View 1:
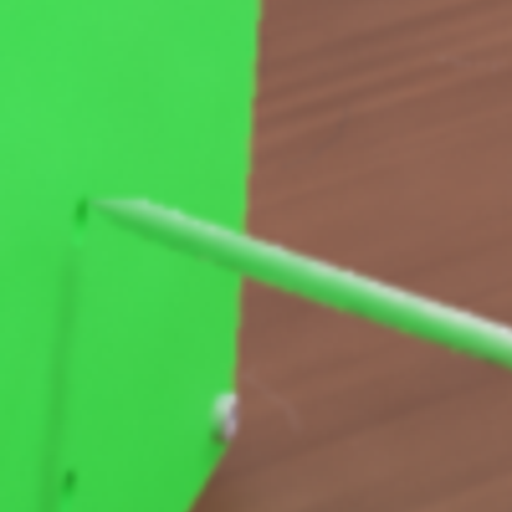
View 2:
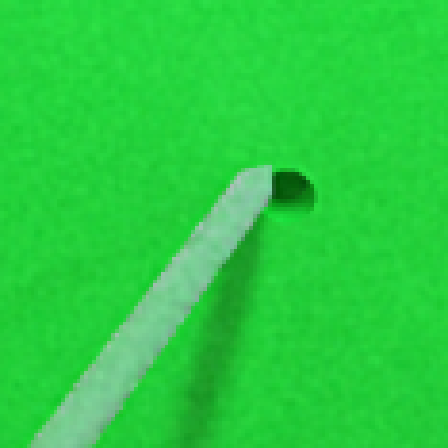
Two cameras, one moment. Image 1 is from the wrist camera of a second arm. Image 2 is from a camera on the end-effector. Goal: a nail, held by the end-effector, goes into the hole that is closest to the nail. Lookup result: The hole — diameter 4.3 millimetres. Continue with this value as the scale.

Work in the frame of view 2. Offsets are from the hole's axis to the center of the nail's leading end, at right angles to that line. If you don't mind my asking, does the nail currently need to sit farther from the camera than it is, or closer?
farther
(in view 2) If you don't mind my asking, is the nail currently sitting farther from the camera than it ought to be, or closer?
closer
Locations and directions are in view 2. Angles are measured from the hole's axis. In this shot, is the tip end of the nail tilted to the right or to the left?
It's tilted to the right.
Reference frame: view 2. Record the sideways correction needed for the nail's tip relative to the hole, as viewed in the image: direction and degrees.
Left, 18°
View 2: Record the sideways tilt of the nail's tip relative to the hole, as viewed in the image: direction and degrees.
Right, 18°
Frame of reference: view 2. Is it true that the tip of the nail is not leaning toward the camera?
Yes
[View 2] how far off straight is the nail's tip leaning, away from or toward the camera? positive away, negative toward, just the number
+4°
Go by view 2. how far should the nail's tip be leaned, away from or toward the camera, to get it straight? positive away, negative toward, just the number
-4°
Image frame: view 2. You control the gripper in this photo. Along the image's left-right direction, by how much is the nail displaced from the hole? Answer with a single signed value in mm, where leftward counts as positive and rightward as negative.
+1.0 mm
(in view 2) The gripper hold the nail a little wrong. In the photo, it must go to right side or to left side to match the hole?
Right side
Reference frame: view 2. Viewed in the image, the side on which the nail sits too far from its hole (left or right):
Left
